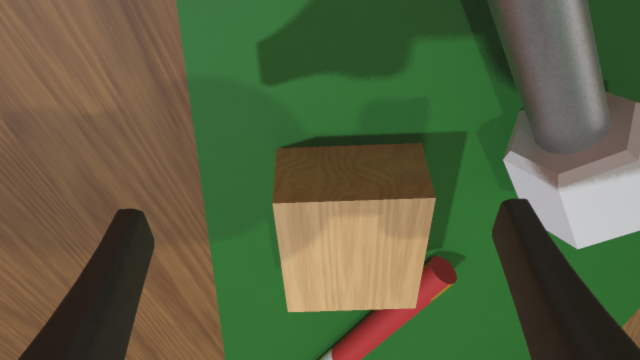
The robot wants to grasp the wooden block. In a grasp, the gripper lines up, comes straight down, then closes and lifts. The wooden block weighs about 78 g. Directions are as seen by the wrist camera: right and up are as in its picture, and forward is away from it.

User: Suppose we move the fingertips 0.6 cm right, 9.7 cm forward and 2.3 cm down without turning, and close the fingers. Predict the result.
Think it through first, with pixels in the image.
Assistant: Open fingertips: [232, 255] and [435, 250]
Their height above the table: 0.9 cm
Way in: clear.
The fingers overlap it by 2.2 cm from their tips.
Width at the pads: 5.8 cm
Once gripped, the pads press on it head-on.
Weight: about 78 g
Center of mass: [350, 233], 2.2 cm horizontally from the middle of where it's gripped
The pads can hold that.
Answer: It's held firmly, and lifts cleanly.

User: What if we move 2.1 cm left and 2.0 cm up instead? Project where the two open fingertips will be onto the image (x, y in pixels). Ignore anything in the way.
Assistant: [72, 153] and [419, 144]

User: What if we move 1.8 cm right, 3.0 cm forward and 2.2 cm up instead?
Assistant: [234, 151] and [519, 144]

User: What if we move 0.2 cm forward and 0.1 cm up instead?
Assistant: [151, 221] and [494, 212]

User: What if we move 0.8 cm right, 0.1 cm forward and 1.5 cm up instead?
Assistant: [177, 173] and [522, 164]

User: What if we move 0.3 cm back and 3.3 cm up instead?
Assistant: [145, 105] and [499, 95]

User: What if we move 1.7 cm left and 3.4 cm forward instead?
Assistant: [134, 217] and [411, 209]

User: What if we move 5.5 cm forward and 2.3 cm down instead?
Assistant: [198, 273] and [445, 266]

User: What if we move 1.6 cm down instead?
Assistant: [149, 283] and [496, 274]
